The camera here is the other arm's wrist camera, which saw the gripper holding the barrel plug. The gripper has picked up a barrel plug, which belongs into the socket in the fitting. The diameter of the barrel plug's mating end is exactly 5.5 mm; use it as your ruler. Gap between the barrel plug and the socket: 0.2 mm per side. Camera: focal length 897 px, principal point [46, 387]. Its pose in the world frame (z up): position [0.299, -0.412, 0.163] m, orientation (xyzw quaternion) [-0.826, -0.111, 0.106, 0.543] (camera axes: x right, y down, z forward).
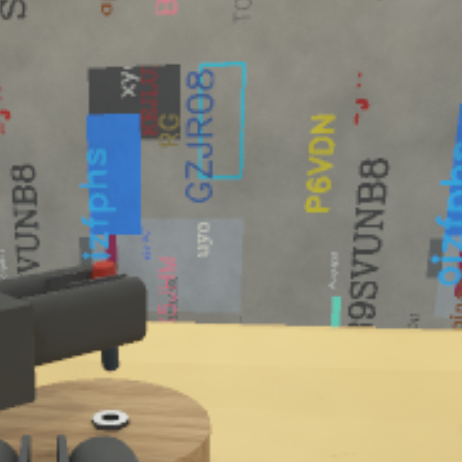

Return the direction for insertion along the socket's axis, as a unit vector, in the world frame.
[0.00, 0.00, -1.00]
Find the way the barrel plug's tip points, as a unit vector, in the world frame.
[0.02, 0.08, -1.00]
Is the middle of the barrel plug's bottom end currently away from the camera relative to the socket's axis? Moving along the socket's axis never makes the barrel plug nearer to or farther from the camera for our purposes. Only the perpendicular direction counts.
yes
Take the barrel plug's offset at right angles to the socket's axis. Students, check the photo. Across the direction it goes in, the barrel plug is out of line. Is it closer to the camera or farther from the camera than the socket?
Farther
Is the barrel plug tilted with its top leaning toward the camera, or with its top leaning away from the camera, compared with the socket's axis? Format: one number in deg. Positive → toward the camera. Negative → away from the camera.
4
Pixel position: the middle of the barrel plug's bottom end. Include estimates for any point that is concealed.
[111, 368]
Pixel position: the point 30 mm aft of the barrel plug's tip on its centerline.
[104, 279]
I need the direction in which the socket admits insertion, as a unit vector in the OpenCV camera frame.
[0.05, 0.92, 0.39]
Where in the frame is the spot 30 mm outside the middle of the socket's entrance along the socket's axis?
[107, 328]
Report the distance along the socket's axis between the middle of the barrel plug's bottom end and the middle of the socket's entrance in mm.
15.6 mm
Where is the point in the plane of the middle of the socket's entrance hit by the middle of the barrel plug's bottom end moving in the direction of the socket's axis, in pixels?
[112, 413]
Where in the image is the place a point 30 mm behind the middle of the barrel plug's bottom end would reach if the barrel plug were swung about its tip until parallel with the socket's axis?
[108, 276]
